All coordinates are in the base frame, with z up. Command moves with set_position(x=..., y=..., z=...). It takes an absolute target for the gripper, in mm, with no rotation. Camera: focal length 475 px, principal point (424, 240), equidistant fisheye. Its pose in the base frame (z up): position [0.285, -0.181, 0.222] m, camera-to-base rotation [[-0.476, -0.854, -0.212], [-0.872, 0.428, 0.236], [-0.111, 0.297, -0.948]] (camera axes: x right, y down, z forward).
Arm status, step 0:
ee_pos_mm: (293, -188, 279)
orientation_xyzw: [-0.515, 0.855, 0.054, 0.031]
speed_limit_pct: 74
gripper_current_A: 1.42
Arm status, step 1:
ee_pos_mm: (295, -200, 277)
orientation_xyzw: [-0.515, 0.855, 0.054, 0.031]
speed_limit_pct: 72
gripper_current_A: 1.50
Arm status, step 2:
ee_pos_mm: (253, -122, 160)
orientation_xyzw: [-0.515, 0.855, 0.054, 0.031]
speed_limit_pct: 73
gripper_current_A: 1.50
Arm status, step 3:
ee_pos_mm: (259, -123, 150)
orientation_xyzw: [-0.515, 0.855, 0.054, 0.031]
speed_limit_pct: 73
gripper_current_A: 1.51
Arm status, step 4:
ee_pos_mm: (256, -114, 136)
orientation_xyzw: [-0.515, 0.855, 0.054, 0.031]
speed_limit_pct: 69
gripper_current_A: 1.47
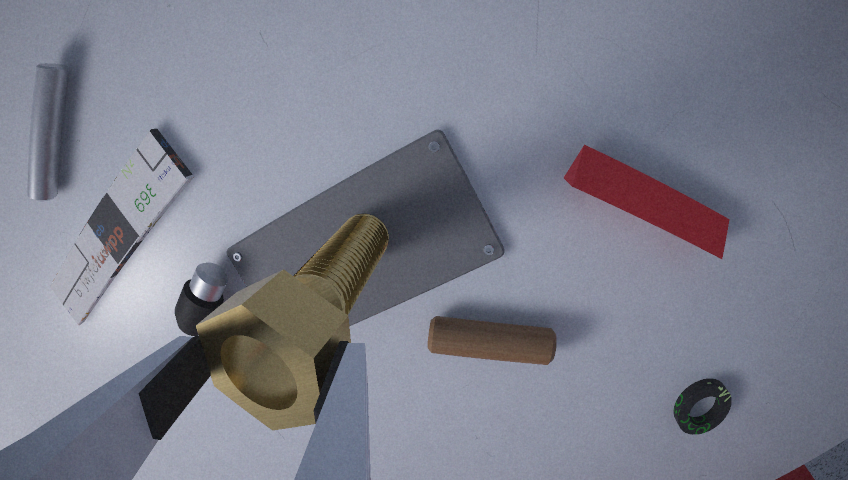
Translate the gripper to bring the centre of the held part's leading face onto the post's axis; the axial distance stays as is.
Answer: set_position(x=257, y=-114, z=136)

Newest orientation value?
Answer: [-0.515, 0.855, 0.054, 0.031]

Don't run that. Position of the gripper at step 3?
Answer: (259, -123, 150)

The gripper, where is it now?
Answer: (256, -114, 136)
